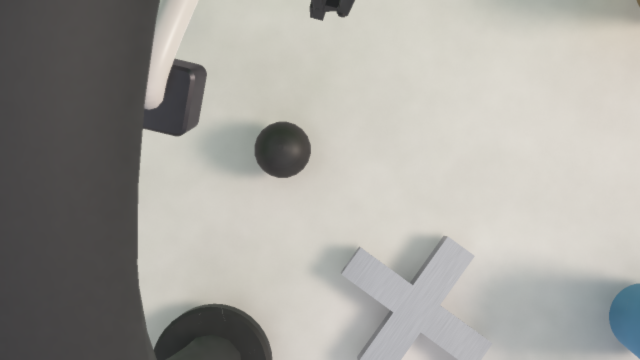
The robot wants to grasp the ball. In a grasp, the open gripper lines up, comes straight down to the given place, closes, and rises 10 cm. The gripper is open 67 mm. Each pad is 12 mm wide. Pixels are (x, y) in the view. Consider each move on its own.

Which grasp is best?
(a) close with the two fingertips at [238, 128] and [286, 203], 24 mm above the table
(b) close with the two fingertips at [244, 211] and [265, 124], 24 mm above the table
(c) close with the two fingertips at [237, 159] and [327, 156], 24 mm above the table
(c)

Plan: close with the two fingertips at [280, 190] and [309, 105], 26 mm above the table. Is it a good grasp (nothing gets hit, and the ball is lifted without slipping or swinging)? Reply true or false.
true

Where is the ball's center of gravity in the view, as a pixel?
[282, 149]

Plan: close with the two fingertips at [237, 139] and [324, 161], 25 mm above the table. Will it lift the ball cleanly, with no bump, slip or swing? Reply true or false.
true
